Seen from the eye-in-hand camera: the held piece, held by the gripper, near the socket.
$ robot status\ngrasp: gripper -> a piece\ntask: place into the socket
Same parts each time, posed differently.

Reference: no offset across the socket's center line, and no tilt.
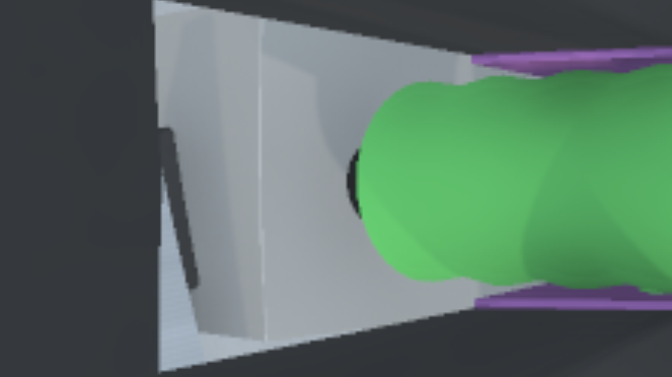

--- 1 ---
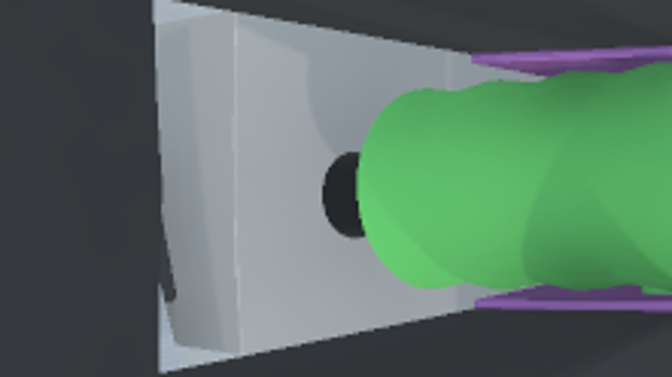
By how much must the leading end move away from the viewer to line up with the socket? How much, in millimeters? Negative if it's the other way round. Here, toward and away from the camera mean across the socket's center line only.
-1.7
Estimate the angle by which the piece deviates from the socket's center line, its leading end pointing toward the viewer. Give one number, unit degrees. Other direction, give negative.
0
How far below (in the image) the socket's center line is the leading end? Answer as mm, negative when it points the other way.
-0.3
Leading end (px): (380, 191)

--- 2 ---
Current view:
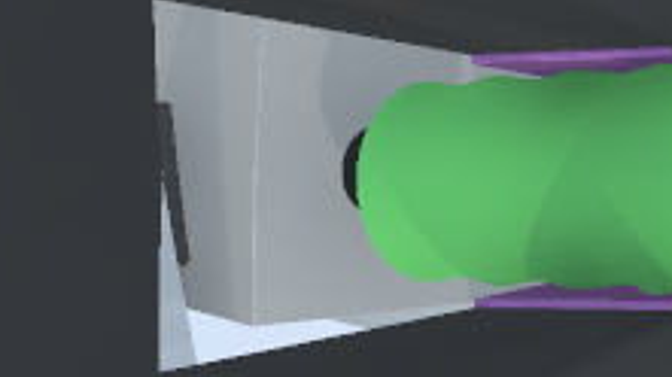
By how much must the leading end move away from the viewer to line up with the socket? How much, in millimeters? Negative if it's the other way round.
-0.6
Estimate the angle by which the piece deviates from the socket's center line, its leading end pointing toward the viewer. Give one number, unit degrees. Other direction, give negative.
-1
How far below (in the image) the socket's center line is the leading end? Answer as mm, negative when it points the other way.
+1.2
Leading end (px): (380, 182)

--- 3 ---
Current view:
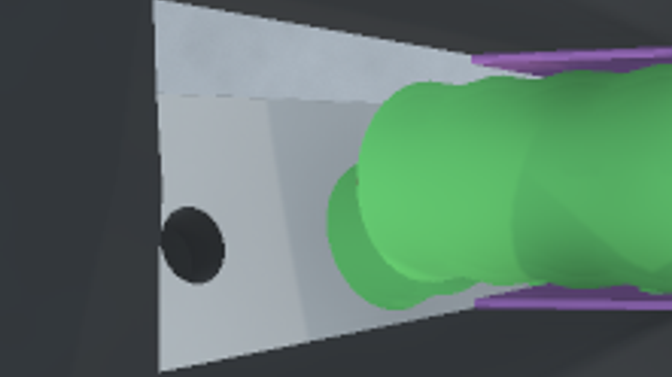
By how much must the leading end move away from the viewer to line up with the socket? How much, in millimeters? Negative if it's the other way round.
-6.5
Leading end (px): (380, 182)

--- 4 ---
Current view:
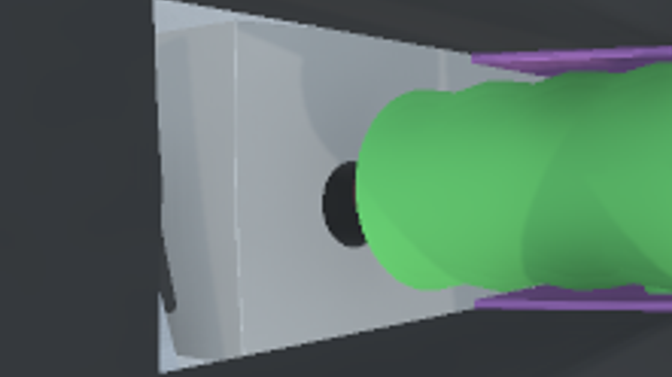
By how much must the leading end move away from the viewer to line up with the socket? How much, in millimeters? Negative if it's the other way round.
-0.9
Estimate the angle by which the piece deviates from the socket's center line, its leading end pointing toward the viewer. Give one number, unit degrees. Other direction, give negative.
0
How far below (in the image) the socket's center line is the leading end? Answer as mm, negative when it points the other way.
-1.1
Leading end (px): (376, 193)

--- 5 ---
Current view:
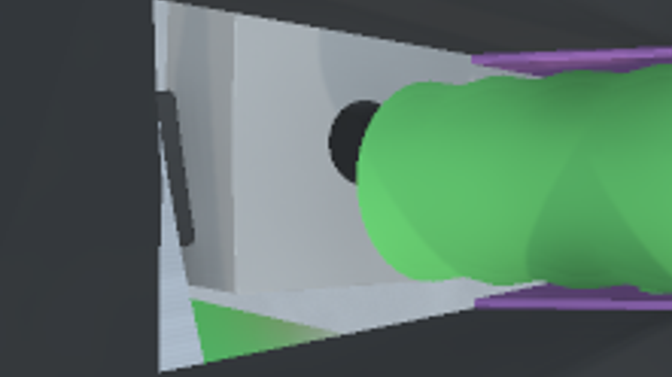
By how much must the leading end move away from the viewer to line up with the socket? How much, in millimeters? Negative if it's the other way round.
+0.1
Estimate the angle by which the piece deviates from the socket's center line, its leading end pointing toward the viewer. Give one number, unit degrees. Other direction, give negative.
+12
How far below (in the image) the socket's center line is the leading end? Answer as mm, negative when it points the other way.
+3.9
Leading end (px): (380, 182)

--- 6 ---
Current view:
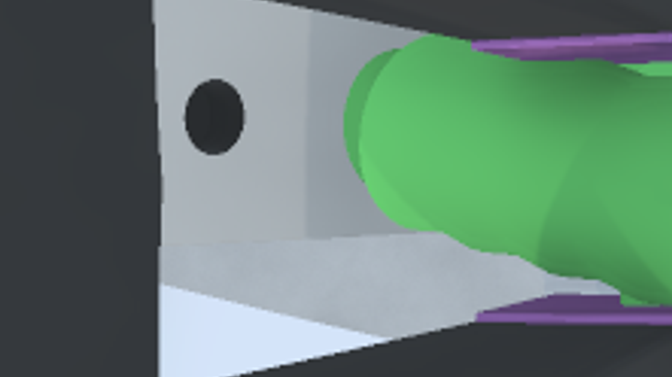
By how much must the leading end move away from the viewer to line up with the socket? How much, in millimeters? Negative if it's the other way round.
-1.8
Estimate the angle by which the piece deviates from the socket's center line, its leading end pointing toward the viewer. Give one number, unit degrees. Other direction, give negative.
-1
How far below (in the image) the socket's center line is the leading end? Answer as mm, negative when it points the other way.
-0.5
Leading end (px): (386, 119)

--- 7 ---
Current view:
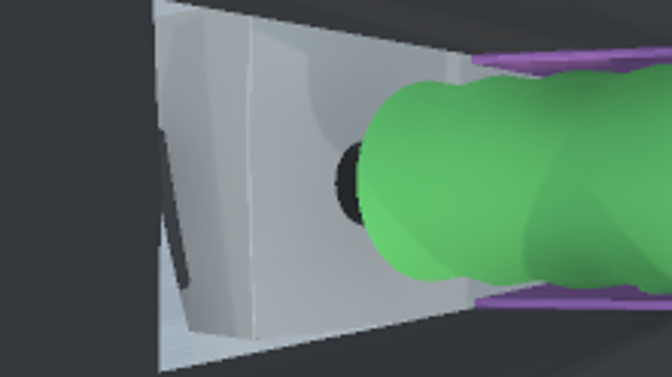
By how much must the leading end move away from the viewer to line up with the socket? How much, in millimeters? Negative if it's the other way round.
+0.1
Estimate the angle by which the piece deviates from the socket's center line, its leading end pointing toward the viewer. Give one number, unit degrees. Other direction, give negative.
0
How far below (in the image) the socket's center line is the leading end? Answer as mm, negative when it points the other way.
-0.1
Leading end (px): (380, 181)
